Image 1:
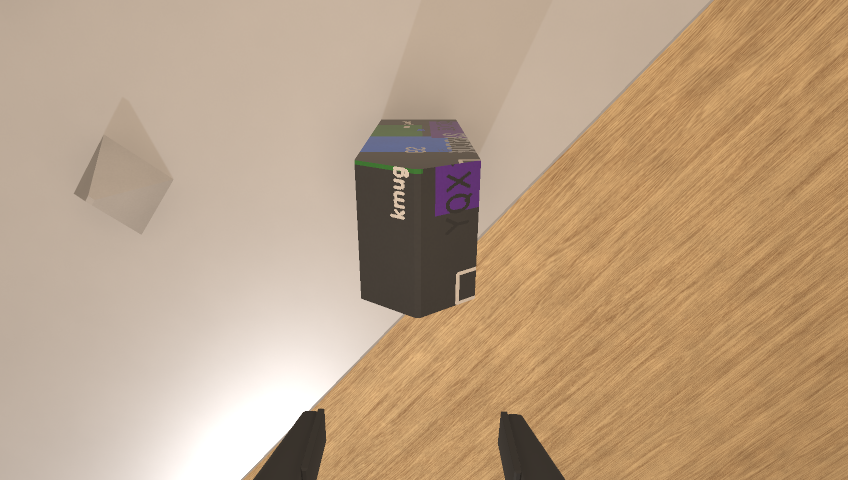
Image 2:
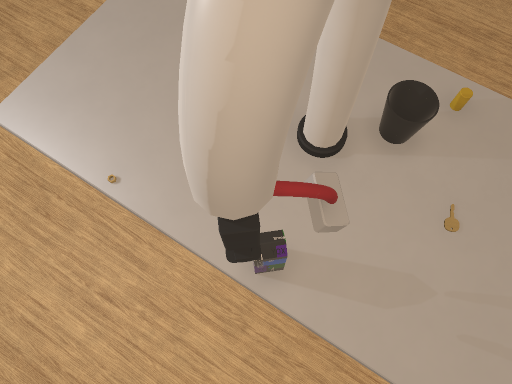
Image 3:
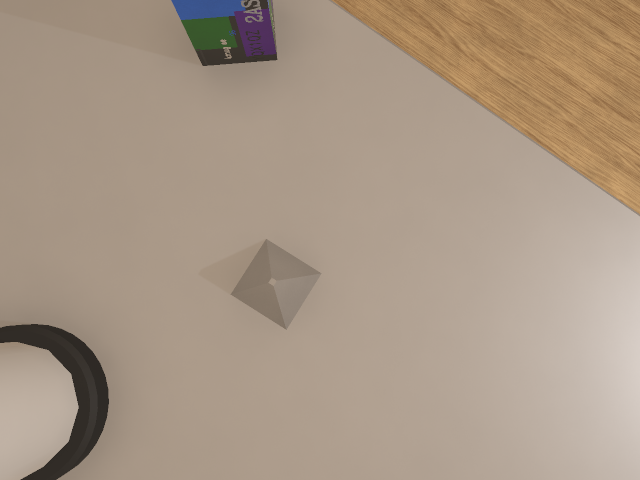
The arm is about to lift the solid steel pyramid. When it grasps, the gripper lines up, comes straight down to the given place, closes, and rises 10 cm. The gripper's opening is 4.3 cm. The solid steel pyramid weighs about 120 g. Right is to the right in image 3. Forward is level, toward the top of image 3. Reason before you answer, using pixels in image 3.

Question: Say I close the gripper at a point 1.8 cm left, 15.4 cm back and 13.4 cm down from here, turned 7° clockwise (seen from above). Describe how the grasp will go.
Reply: Open fingertips: (253, 317) and (259, 240)
Their height above the table: 1.8 cm
Way in: clear.
The fingers overlap it by 0.6 cm from their tips.
They meet a corner or a slope.
That's too steep for friction to hold.
Answer: It slips out of the fingers as they lift.
